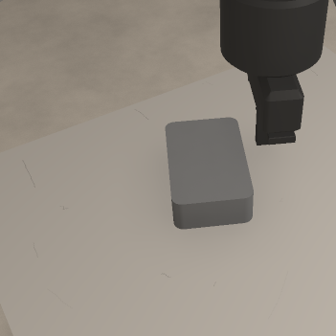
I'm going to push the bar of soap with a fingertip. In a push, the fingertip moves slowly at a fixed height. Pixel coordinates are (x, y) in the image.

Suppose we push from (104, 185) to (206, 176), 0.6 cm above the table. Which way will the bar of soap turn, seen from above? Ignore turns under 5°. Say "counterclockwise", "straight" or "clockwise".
straight
